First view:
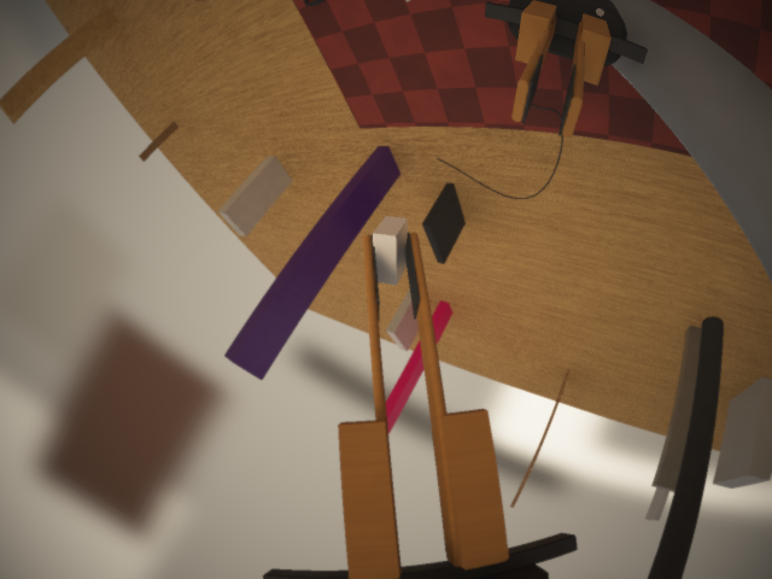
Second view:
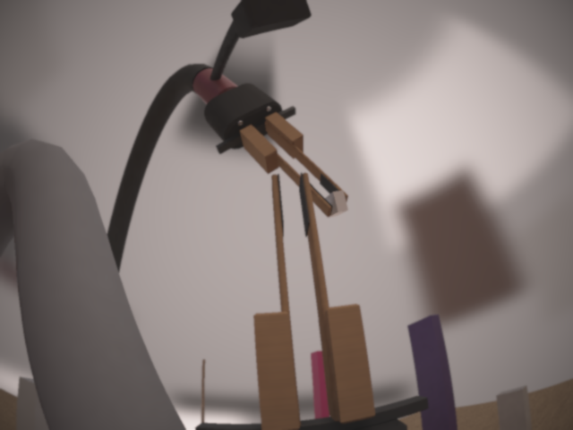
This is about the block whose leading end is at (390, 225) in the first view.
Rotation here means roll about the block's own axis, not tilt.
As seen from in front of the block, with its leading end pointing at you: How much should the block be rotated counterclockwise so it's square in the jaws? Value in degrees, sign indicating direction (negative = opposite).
23
